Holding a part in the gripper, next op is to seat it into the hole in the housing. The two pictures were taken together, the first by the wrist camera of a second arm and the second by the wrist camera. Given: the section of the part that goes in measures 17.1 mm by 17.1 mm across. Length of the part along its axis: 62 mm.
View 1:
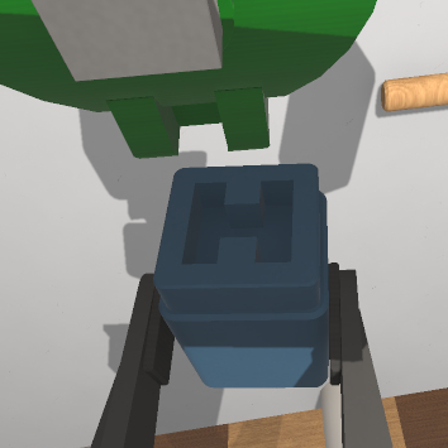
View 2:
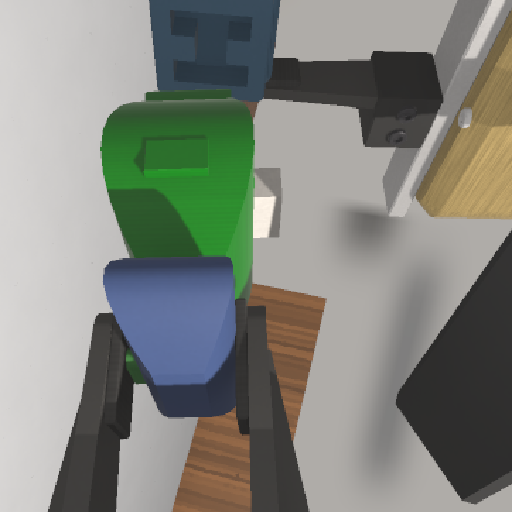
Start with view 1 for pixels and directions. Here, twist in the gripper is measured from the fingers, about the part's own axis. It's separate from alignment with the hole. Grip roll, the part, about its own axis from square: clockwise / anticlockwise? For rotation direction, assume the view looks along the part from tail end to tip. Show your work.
Across its tip, its midline runs from (144, 112) to (265, 101)
Square in the fingers, that would run from (144, 114) to (265, 99)
So it's rolled about 3° clockwise
Final answer: clockwise
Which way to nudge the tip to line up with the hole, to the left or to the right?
right
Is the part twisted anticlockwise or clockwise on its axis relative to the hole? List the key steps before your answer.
Across its tip, its midline runs from (144, 112) to (265, 101)
Matched to the hole, that would run from (145, 109) to (265, 104)
So it's rolled about 4° anticlockwise
Final answer: anticlockwise
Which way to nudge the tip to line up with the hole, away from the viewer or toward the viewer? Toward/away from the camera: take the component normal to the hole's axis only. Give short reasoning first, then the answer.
View 1: tip at (204, 107), hole at (240, 220)
View 2: tip at (192, 122), hole at (210, 51)
Let g be the gap along the axis, d the offset away from view 1's camera, and s the offset to the right in view 1
s ≈ -1.0 mm
In view 1 it looks 15.5 mm out along the axis: 0.66 g + 0.75 d + 0.01 s = 15.5
In view 2 it looks -1.8 mm across the axis (right is positive): -0.93 d - 0.38 s = -1.8
Solving: g = 20.8 mm, d = 2.3 mm
Final answer: toward
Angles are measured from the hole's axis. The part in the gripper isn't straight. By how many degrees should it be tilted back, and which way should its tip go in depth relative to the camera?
5°, tip toward the camera
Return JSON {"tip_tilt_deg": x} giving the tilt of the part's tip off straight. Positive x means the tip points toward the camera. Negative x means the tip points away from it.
{"tip_tilt_deg": -5}
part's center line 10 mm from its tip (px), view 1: (185, 38)
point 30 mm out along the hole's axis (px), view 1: (199, 50)
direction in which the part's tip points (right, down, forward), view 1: [0.06, 0.43, 0.90]
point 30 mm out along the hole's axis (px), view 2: (197, 149)
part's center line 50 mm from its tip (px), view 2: (186, 331)
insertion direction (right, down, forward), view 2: [0.08, -0.90, 0.43]
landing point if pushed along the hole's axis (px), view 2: (201, 56)
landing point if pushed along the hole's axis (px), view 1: (231, 211)
